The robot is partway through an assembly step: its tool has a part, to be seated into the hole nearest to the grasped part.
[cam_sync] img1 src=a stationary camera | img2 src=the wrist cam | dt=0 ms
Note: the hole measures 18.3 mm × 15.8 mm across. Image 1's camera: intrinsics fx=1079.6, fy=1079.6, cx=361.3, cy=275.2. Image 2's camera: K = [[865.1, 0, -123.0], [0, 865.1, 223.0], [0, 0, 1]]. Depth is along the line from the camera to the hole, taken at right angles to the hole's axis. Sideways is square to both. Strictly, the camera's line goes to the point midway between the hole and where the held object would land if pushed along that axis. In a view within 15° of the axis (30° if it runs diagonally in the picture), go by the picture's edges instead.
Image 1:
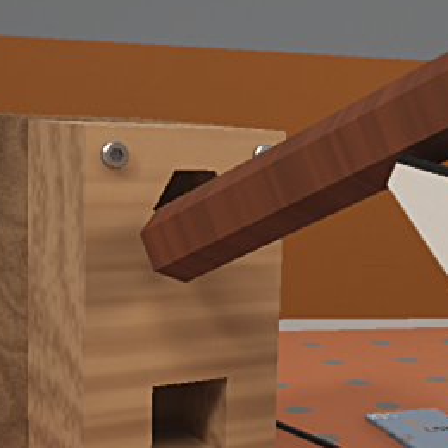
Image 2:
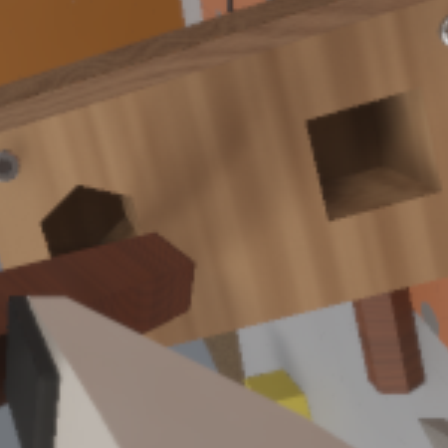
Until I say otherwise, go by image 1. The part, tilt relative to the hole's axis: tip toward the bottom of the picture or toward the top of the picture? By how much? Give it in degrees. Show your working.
Tip at (170, 246)
50 mm back along its center line: (356, 152)
If it were straight, that would be at (304, 286)
The difference has a component of 145.3 px toward the top of the picture
At about 6.0 px/mm, that's 145.3 / 6.0 = 24.2 mm
Its back end leans asin(24.2 / 50) = 29° that way, so its tip points toward the bottom of the picture
Final answer: Down, 29°
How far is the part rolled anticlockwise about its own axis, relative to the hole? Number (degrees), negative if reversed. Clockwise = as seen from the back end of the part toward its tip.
-20
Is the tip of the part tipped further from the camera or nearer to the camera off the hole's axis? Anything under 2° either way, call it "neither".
Nearer
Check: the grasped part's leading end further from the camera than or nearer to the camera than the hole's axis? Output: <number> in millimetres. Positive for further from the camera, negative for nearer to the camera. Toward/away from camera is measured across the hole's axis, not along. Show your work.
Image 1: tip at (170, 246), hole at (194, 208)
Image 2: tip at (151, 278), hole at (92, 234)
Let g be the gap along the axis, d the offset away from image 1's camera, and s the offset downward in image 1
s ≈ 8.8 mm
In image 1 it looks -3.1 mm out along the axis: 0.46 g + 0.89 d - 0.04 s = -3.1
In image 2 it looks 10.3 mm out along the axis: 0.29 g - 0.89 d + 0.36 s = 10.3
Solving: g = 5.8 mm, d = -6.1 mm
Final answer: -6.1
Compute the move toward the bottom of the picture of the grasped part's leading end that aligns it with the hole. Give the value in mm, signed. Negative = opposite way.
-8.8
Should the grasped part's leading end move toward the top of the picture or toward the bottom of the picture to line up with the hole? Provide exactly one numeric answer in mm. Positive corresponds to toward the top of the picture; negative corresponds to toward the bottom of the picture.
+8.8
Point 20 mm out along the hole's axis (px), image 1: (241, 219)
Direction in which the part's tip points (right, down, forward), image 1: [-0.74, 0.31, 0.59]
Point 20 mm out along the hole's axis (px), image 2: (108, 270)
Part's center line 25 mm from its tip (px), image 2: (90, 301)
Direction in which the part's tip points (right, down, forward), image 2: [0.60, -0.08, 0.80]
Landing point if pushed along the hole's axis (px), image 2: (145, 267)
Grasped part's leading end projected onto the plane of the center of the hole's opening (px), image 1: (157, 242)
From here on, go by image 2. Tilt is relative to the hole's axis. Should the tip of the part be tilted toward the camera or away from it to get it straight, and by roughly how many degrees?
Toward the camera, 22°
